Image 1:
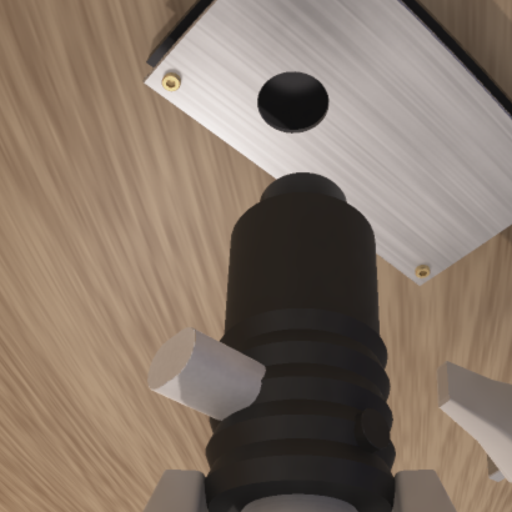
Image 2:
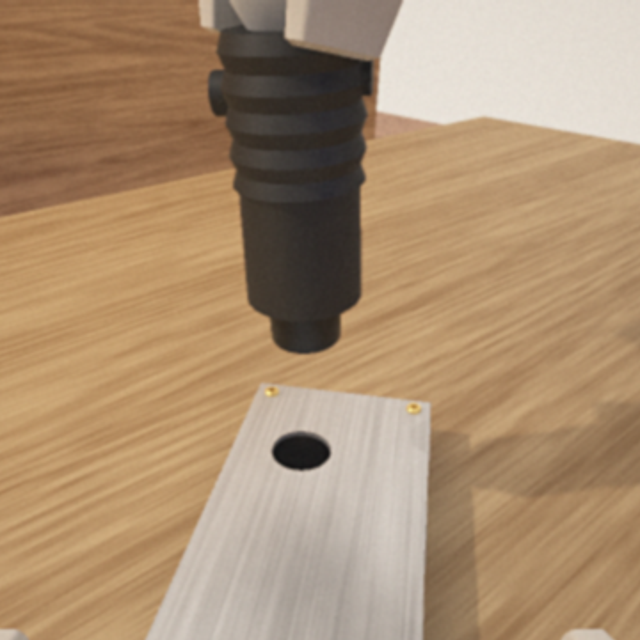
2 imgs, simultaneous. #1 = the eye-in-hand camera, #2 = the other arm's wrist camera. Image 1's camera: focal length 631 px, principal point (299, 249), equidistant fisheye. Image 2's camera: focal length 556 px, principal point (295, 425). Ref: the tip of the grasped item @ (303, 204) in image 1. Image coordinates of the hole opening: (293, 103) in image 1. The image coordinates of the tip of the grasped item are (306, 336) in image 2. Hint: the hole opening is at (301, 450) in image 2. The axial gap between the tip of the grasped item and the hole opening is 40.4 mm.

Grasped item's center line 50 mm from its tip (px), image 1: (300, 428)
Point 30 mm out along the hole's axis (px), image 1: (291, 173)
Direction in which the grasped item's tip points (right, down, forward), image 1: [0.01, -0.72, 0.69]
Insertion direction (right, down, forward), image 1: [0.00, -0.69, 0.73]
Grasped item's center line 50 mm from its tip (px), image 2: (295, 113)
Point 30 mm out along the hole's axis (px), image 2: (301, 366)
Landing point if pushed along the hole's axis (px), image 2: (305, 455)
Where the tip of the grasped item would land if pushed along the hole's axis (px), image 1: (302, 103)
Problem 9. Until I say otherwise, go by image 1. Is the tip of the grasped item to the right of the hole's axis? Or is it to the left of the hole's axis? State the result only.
Right
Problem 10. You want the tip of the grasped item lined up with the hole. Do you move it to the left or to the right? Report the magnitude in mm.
Left, 2 mm
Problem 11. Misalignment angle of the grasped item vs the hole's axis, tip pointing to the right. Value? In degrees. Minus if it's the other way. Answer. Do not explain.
+1
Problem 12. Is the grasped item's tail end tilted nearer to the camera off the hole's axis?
No
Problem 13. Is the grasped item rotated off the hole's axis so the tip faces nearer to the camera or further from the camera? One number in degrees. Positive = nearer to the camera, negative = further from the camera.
+3
